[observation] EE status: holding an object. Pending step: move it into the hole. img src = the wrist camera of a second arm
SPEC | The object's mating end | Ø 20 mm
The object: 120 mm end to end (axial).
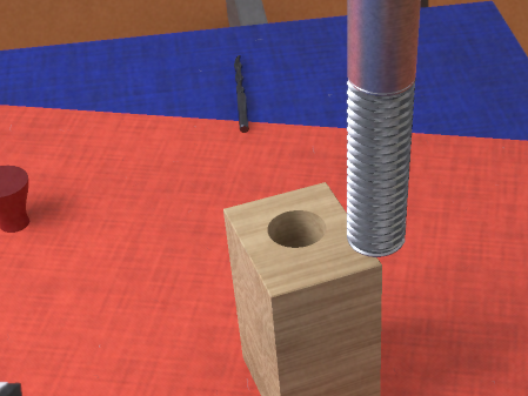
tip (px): (375,238)
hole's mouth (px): (296,228)
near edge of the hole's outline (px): (296,247)
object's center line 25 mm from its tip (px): (377,179)
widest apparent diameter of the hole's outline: 59 px
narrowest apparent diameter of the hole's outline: 37 px
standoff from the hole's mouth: 9.3 mm
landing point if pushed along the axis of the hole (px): (375,259)
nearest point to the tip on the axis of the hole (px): (295,207)
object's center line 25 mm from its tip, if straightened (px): (376,176)
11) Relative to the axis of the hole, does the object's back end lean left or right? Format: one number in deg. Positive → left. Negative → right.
-0.9
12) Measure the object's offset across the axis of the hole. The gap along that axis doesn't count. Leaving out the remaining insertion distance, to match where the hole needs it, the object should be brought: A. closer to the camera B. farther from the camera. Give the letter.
B
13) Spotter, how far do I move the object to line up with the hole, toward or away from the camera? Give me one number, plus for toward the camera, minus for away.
-17.6 mm
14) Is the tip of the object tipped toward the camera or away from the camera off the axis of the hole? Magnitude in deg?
3.2° away
